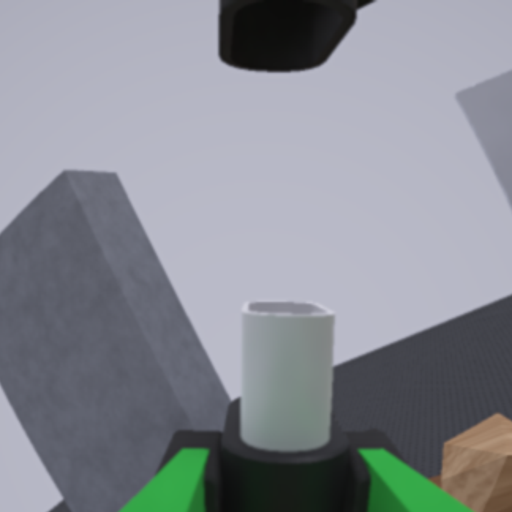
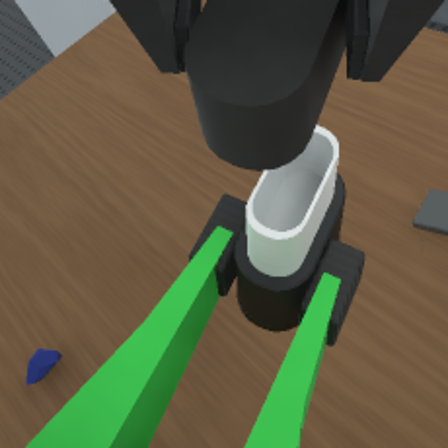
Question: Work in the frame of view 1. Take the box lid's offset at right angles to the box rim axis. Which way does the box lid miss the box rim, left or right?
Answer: left
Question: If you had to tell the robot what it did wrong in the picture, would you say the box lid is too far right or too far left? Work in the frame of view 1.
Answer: I'd say it's too far left.
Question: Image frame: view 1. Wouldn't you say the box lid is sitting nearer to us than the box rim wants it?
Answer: Yes
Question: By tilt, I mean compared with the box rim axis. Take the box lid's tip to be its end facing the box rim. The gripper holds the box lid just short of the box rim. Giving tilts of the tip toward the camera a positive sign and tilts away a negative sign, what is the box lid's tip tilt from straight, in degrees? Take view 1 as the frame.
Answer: -6.8°
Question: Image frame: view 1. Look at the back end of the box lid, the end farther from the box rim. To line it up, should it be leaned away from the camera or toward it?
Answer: Away
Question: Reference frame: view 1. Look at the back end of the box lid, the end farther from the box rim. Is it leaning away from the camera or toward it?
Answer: Toward it
